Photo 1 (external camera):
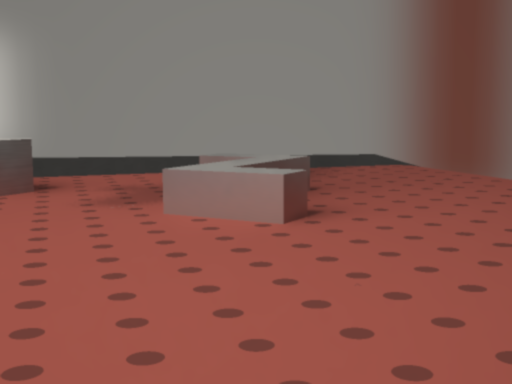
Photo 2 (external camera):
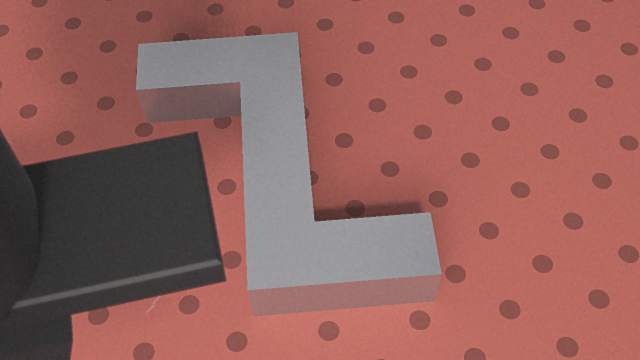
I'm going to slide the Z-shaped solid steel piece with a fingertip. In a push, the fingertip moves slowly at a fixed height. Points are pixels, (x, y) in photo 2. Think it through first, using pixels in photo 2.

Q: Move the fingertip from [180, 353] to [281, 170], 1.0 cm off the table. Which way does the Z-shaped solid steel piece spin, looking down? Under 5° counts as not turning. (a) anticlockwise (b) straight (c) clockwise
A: Center of mass: [277, 164]
Looking along the push, its line passes 0.2 cm right of the center of mass.
The fingertip meets that side 62° from head-on, so it slides along it, and the force ends up right of the center of mass.
That turns it counterclockwise.
Answer: a
